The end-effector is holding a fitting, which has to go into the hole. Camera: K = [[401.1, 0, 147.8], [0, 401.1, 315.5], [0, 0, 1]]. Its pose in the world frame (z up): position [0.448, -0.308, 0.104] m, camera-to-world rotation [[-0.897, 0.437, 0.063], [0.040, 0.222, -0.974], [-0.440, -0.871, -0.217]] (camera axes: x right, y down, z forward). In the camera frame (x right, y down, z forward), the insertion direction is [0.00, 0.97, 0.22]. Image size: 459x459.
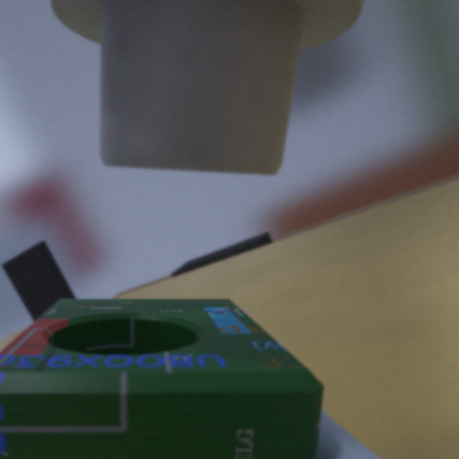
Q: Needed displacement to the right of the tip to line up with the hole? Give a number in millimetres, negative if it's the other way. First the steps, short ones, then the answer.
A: Tip at [188, 170], hole at [123, 330]
Gap along the axis ≈ 21.7 mm
Pushed straight in, it lands at [184, 349]
Its miss has a component of 60.2 px to the right
Scale that way ≈ 7.17 px/mm
Offset = 60.2 / 7.17 = 8.4 mm
Final answer: -8.4

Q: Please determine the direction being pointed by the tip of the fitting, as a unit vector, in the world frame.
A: [0.48, -0.12, -0.87]

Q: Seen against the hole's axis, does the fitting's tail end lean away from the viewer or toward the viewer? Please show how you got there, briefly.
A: Tip at [188, 170]
10 mm back along its center line: [196, 71]
If it were straight, that would be at [190, 74]
The difference has a component of 4.3 px toward the viewer
At about 3.5 px/mm, that's 4.3 / 3.5 = 1.2 mm
Its tail end leans asin(1.2 / 10) = 7° that way, so its tip points away from the viewer
Final answer: toward

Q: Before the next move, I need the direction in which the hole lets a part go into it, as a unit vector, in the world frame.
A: [0.44, 0.00, -0.90]

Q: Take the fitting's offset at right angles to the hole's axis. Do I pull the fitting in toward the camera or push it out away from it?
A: Push it out away from the camera, 9.6 mm.

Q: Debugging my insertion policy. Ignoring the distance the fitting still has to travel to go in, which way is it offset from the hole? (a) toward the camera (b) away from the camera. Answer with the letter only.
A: a

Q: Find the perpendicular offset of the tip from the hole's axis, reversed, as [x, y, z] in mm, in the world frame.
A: [7.1, -10.0, 3.5]

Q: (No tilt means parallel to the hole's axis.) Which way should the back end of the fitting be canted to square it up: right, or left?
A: It should be canted left.

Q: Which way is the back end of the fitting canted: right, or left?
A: It's canted right.
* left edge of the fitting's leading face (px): [104, 166]
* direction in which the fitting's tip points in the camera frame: [-0.05, 0.94, 0.34]
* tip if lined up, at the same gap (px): [122, 179]
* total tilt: 8°
